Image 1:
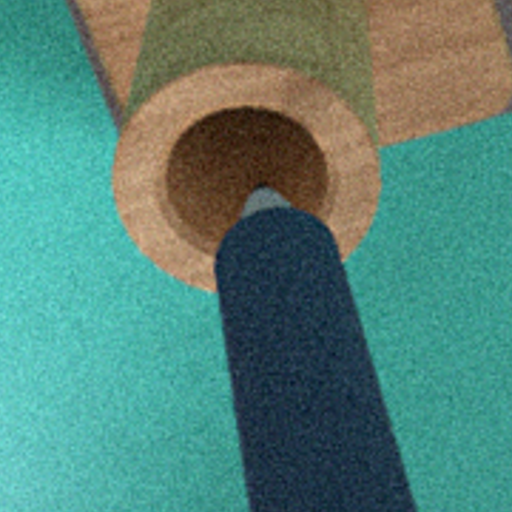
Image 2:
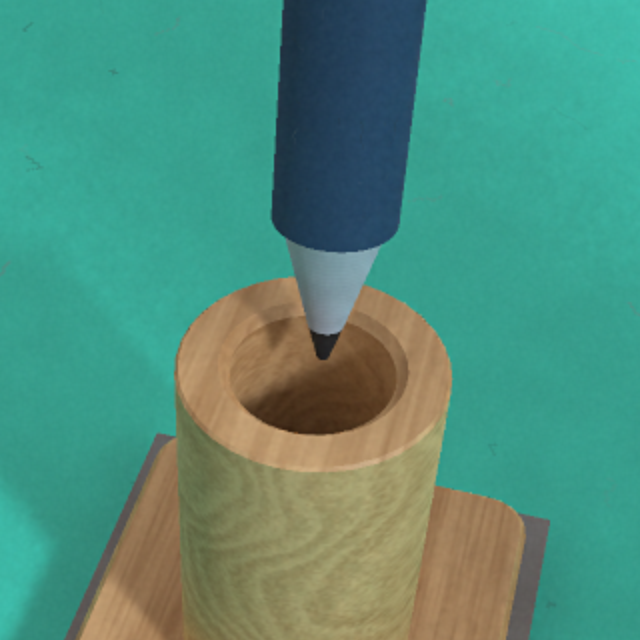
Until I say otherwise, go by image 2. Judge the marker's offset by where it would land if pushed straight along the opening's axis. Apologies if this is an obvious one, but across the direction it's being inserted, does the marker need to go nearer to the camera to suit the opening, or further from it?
nearer
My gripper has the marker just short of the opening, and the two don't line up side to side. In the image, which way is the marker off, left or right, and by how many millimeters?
Right, 1 mm
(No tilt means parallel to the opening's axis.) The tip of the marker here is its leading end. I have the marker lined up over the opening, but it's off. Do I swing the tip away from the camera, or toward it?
Away from the camera.
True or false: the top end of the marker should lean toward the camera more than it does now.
True
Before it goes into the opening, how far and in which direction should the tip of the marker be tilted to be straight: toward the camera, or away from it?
8° away from the camera
